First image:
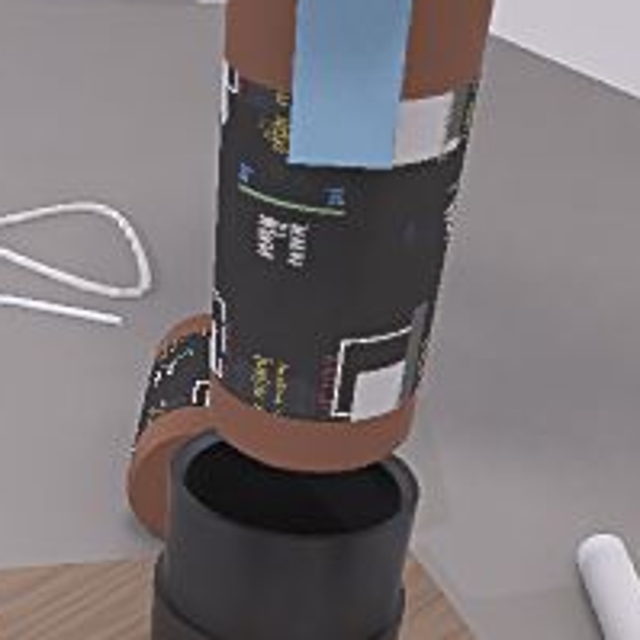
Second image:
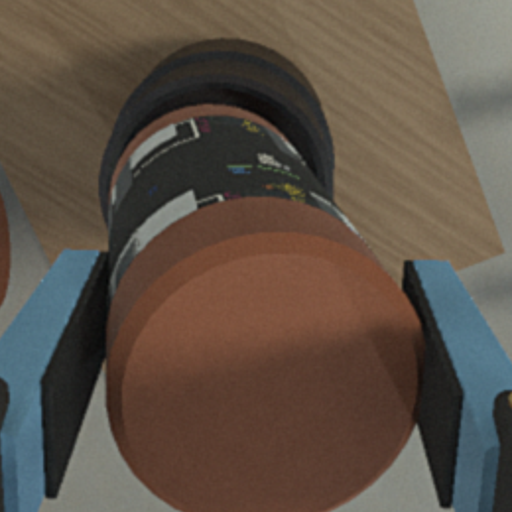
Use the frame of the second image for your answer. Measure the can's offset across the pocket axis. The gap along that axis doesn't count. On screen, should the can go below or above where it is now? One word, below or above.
below
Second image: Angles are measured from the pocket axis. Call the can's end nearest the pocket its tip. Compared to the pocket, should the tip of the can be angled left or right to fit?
Right.
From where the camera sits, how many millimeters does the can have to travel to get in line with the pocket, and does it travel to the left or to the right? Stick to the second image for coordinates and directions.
0.9 mm, to the right
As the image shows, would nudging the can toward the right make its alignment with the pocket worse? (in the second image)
No
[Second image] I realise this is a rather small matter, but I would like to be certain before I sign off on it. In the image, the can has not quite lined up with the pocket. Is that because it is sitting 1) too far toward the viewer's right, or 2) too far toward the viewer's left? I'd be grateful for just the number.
2
